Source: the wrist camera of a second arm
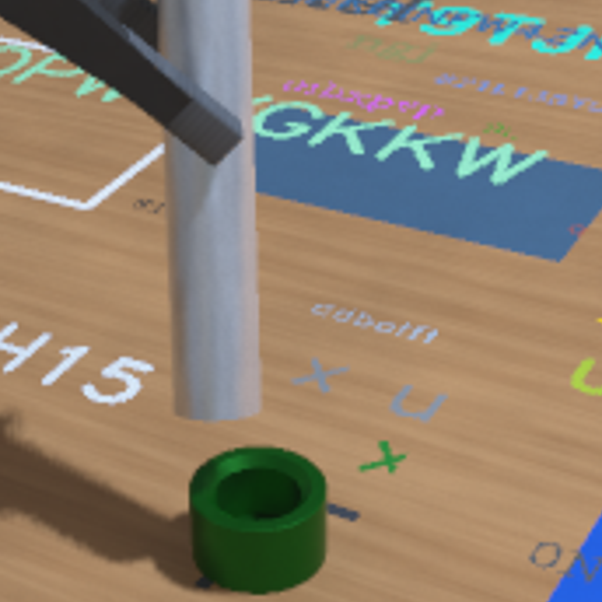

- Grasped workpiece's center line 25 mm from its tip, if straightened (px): [212, 298]
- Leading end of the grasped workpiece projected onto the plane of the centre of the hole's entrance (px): [220, 478]
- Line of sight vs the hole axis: 52°
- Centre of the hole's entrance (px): [257, 486]
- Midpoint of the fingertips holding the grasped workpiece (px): [219, 111]
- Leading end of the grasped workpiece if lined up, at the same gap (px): [255, 417]
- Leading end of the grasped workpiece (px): [217, 410]
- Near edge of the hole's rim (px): [258, 513]
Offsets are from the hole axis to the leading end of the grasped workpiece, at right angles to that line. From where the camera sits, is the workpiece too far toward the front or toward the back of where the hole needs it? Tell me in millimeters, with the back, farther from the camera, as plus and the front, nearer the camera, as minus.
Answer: +2.7 mm
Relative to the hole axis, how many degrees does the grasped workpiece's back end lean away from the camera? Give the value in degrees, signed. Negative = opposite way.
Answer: 22
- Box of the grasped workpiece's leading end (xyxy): [173, 400, 261, 421]
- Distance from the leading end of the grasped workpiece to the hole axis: 7.7 mm
